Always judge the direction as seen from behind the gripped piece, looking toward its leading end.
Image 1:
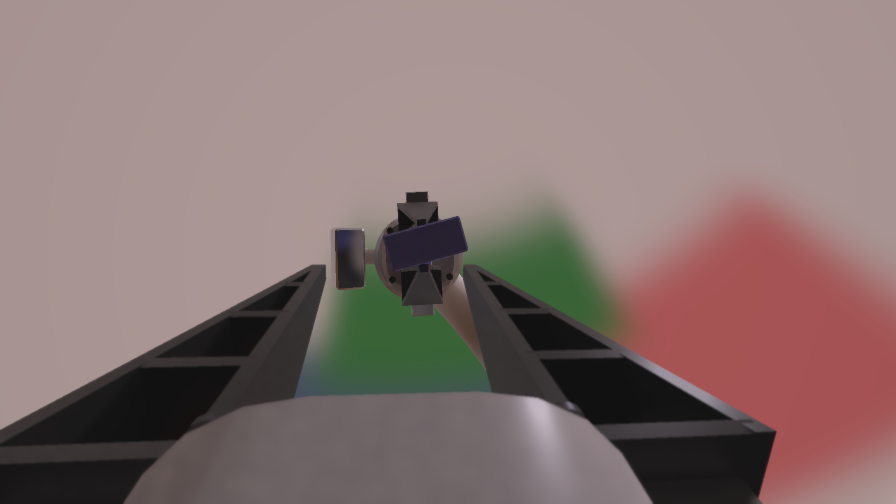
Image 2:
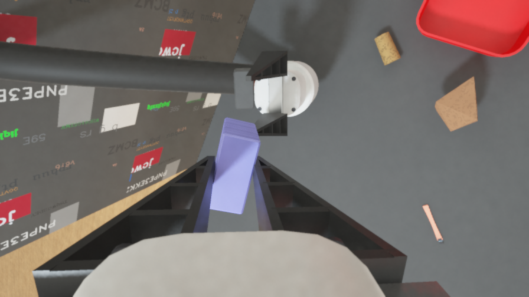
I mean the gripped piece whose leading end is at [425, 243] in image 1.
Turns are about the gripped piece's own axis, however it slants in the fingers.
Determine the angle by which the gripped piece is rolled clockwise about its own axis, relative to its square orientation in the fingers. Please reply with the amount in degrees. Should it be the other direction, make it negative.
12

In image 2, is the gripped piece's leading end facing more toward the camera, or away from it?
away
